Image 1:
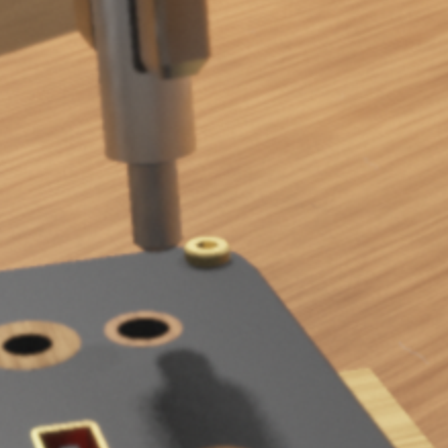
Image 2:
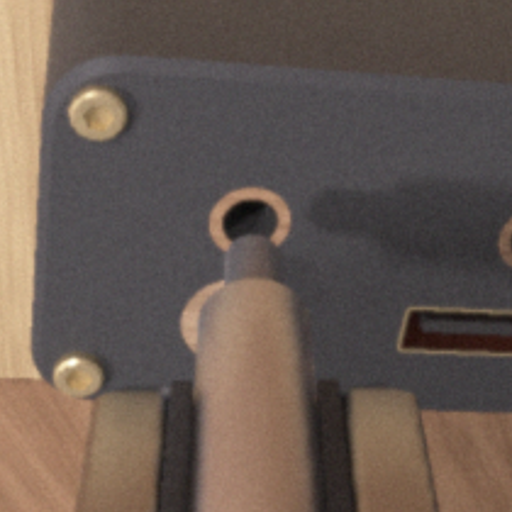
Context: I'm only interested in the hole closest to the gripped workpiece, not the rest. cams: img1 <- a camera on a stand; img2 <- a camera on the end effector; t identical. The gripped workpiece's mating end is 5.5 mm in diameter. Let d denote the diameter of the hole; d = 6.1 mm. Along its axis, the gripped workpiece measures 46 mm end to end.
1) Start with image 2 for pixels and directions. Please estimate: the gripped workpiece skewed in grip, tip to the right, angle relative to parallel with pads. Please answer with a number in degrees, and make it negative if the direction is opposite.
0
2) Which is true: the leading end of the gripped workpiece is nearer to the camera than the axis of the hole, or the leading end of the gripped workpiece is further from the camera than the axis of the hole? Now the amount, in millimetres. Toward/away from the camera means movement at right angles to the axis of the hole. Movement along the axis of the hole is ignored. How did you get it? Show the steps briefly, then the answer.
Image 2: tip at (253, 253), hole at (250, 222)
Image 1: tip at (158, 247), hole at (143, 329)
Let g be the gap along the axis, d the offset away from image 2's camera, and s the offset to the right in image 2
s ≈ -0.3 mm
In image 2 it looks 3.0 mm out along the axis: 0.56 g + 0.83 d = 3.0
In image 1 it looks 9.0 mm out along the axis: 0.9 g - 0.22 d - 0.38 s = 9.0
Solving: g = 9.2 mm, d = -2.6 mm
So: nearer, 2.6 mm
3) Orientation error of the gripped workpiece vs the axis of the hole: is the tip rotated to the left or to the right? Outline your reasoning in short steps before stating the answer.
Tip at (253, 253)
30 mm back along its center line: (255, 482)
If it were straight, that would be at (296, 482)
The difference has a component of 40.0 px to the left
At about 13.34 px/mm, that's 40.0 / 13.34 = 3.0 mm
Its rear end leans asin(3.0 / 30) = 6° that way, so its tip points to the right
So: right
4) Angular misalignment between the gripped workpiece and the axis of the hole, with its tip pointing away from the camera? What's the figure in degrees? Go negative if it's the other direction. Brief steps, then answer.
Tip at (253, 253)
30 mm back along its center line: (255, 482)
If it were straight, that would be at (296, 482)
The difference has a component of 5.9 px nearer to the camera
At about 9.53 px/mm, that's 5.9 / 9.53 = 0.6 mm
Its rear end leans asin(0.6 / 30) = 1° that way, so its tip points further from the camera
So: 1
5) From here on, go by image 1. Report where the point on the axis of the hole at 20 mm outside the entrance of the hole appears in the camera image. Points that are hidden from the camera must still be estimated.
(134, 162)
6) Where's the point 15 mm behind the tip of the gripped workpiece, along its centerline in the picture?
(147, 116)
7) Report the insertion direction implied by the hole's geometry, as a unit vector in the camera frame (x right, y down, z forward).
[0.09, 0.94, 0.33]
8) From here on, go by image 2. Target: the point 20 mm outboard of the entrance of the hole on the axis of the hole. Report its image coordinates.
(273, 344)
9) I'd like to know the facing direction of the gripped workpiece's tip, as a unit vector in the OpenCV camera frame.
[0.00, -0.51, 0.86]
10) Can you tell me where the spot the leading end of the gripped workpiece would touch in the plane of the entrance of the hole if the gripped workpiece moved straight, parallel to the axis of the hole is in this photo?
(243, 203)
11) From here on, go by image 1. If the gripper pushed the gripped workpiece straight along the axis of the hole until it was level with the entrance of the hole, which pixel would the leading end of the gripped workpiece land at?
(161, 322)
